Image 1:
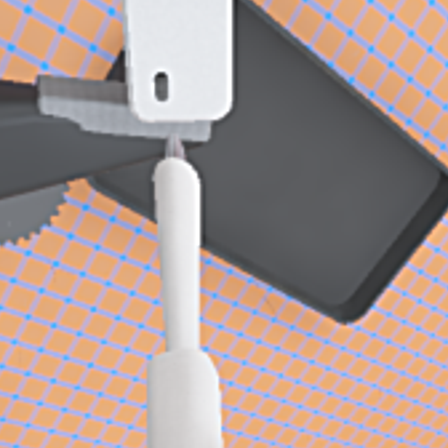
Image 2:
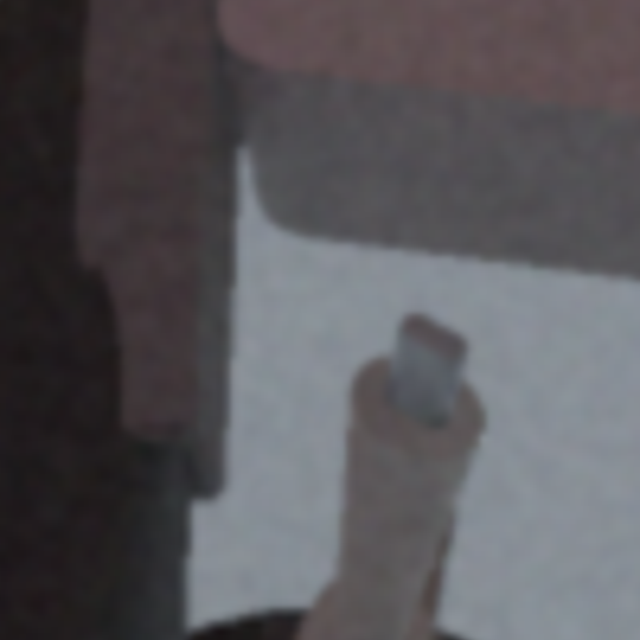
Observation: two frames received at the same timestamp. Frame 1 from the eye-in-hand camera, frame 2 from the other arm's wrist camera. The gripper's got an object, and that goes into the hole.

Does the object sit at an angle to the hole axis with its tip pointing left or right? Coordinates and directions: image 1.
right

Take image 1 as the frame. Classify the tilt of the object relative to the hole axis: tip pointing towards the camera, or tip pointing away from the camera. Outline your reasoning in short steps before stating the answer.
Tip at (175, 144)
50 mm back along its center line: (183, 383)
If it were straight, that would be at (193, 340)
The difference has a component of 45.2 px away from the camera
At about 6.09 px/mm, that's 45.2 / 6.09 = 7.4 mm
Its rear end leans asin(7.4 / 50) = 9° that way, so its tip points towards the camera
Answer: towards

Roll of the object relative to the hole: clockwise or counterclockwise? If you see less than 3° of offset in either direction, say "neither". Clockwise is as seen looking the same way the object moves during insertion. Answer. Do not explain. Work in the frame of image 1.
counterclockwise

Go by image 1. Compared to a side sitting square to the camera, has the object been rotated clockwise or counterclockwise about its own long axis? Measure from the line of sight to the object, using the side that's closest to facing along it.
counterclockwise

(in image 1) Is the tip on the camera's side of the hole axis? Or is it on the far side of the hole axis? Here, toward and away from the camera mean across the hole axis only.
camera's side

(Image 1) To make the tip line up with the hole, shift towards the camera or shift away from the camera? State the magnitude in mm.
away, 0.9 mm

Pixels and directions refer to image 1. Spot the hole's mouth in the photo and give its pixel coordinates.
(161, 86)

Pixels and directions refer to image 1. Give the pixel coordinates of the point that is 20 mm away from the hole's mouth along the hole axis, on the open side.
(166, 143)

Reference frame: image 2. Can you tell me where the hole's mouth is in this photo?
(391, 157)

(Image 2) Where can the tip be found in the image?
(434, 335)

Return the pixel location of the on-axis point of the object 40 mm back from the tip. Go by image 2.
(376, 591)

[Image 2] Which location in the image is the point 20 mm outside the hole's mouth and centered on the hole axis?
(411, 338)

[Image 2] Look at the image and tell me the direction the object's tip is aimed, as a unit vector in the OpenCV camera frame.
[0.19, -0.58, -0.79]

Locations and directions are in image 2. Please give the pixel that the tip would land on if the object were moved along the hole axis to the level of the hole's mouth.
(415, 136)

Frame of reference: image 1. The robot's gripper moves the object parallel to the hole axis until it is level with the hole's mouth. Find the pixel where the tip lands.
(169, 80)
